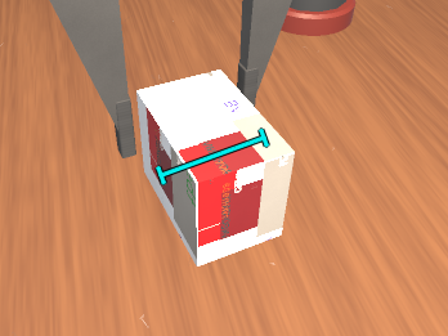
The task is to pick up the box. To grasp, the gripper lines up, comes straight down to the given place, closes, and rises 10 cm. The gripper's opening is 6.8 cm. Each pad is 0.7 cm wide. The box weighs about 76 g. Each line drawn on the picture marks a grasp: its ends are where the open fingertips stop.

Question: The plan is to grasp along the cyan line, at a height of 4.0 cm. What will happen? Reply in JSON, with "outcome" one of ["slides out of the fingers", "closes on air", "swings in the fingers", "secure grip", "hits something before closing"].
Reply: {"outcome": "secure grip"}
